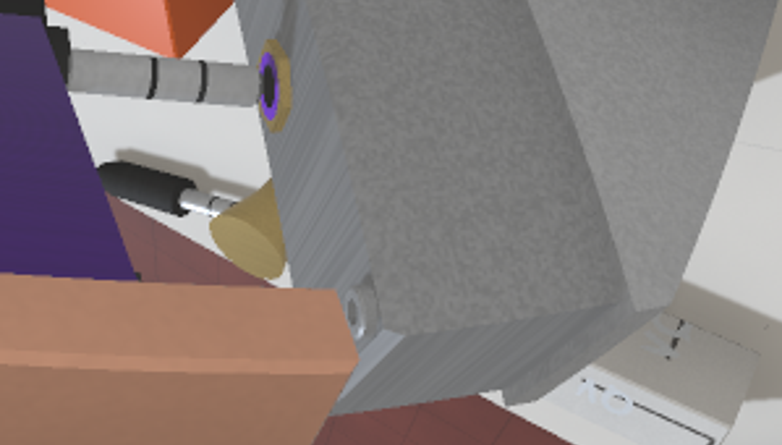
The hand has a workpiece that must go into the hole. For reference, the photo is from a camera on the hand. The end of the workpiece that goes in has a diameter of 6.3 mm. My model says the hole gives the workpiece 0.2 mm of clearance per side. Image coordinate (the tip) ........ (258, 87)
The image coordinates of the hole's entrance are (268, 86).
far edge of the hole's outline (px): (262, 86)
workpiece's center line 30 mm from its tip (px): (62, 69)
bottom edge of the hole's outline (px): (269, 108)
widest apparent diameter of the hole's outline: 45 px
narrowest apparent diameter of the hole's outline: 12 px
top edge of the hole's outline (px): (267, 63)
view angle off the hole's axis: 74°
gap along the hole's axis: 2.1 mm
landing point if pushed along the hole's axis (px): (271, 86)
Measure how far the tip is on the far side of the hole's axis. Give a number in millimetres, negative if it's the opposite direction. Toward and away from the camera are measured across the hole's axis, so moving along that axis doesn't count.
-1.5
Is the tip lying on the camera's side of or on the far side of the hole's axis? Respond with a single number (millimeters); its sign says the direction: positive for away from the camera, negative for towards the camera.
-1.5
